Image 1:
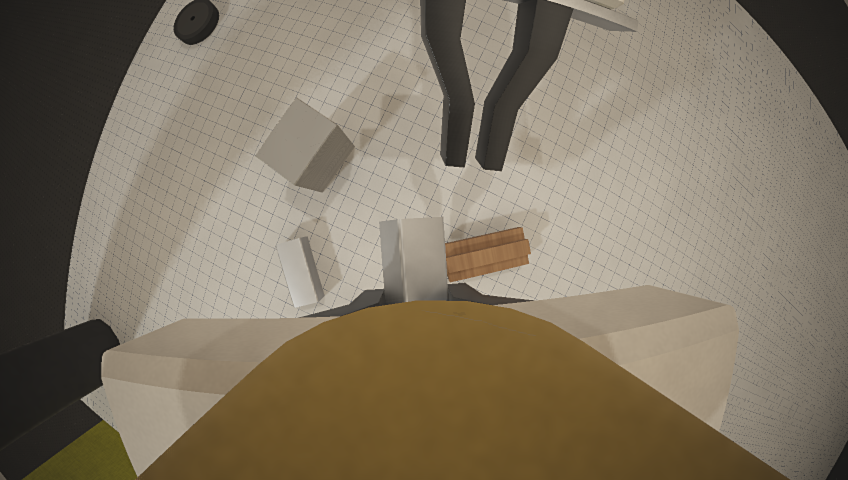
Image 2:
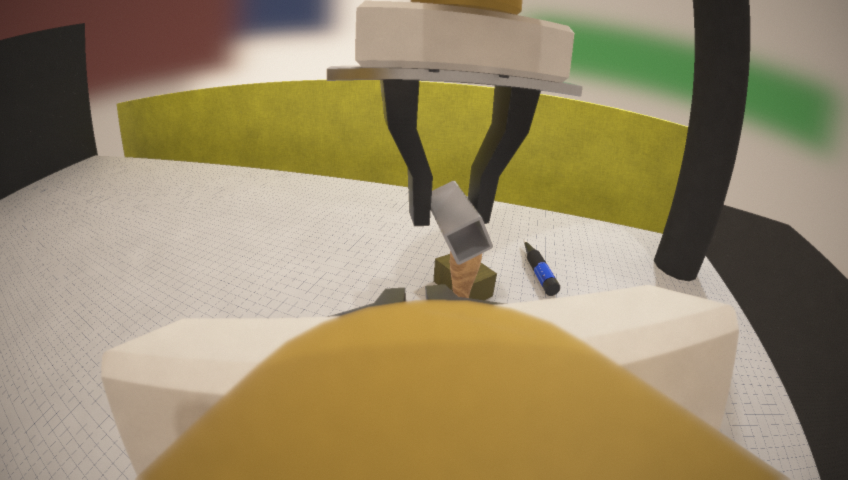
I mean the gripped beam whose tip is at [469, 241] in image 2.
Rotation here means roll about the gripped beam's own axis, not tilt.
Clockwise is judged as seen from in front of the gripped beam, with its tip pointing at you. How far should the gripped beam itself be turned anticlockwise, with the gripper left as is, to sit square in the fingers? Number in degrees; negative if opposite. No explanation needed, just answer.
-27.5
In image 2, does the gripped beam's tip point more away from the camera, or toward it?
toward
